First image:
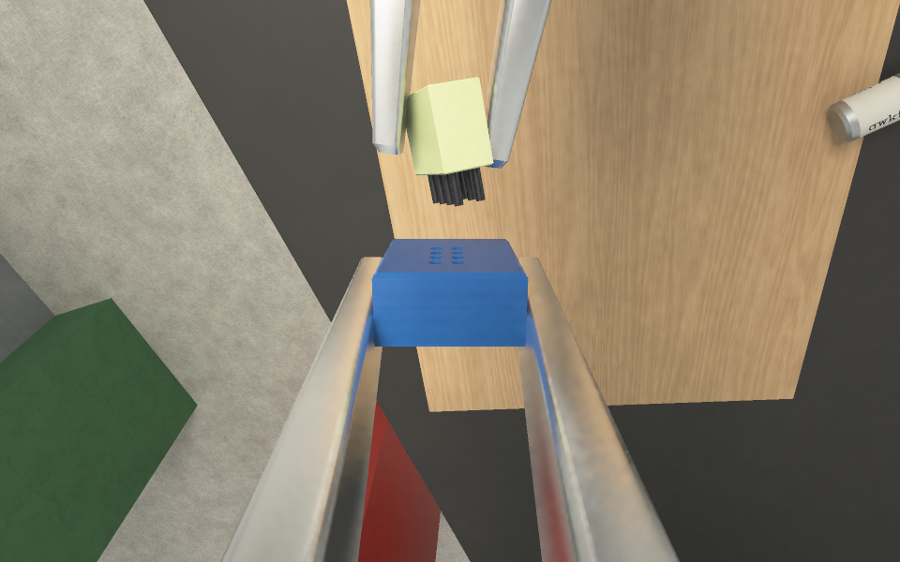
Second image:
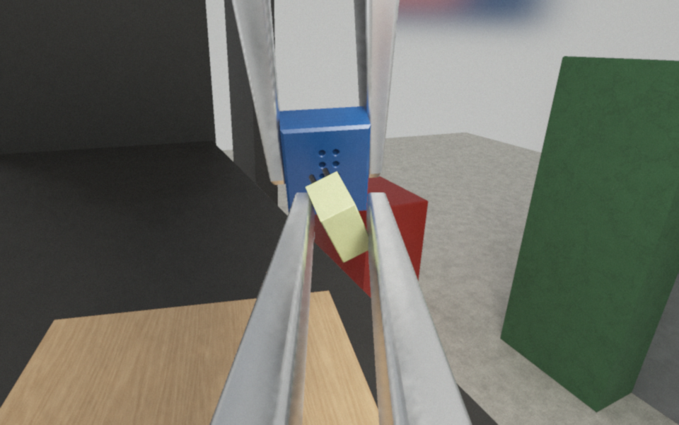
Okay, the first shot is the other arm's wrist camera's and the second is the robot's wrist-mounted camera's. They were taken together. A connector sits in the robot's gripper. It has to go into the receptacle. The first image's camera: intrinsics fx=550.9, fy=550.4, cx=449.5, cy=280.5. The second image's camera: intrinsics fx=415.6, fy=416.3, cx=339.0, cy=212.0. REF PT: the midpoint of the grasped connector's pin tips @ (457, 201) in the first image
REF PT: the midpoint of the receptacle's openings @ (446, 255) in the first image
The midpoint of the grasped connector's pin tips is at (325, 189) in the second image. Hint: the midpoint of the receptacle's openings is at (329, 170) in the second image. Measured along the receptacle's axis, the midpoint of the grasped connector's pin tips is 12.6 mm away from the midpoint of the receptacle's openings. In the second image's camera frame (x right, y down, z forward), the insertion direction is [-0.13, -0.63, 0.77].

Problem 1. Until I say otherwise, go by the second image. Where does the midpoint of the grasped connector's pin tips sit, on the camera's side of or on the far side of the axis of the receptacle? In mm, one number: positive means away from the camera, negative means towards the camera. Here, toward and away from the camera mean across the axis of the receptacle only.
-1.2
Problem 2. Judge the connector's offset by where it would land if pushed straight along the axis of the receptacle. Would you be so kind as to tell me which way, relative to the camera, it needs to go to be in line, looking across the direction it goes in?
Away from the camera
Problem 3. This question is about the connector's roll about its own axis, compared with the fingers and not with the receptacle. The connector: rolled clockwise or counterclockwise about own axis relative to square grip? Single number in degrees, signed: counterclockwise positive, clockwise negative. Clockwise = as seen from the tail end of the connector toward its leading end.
+20
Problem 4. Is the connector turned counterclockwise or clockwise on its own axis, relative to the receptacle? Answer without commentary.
counterclockwise
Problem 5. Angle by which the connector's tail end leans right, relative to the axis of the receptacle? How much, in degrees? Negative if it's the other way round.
+10
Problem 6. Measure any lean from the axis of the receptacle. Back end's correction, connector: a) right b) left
b
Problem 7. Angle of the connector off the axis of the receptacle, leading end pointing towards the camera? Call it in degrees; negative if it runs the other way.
+2
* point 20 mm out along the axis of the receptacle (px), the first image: (446, 168)
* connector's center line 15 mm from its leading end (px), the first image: (445, 134)
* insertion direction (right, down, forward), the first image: [0.00, 0.97, 0.26]
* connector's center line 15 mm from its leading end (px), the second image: (339, 215)
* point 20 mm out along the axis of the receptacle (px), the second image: (335, 203)
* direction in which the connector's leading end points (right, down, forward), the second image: [-0.31, -0.62, 0.72]
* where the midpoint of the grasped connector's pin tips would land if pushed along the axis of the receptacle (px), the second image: (322, 169)
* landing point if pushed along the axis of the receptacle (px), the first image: (457, 255)
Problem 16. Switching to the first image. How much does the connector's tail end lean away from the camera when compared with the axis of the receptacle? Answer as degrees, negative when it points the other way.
+1
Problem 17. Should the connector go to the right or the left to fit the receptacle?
It should go to the left.
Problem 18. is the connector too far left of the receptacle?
no
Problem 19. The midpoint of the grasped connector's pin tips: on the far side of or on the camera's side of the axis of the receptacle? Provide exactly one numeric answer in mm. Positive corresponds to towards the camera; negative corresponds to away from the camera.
+0.8
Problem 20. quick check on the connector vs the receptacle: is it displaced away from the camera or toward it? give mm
toward the camera, 0.8 mm
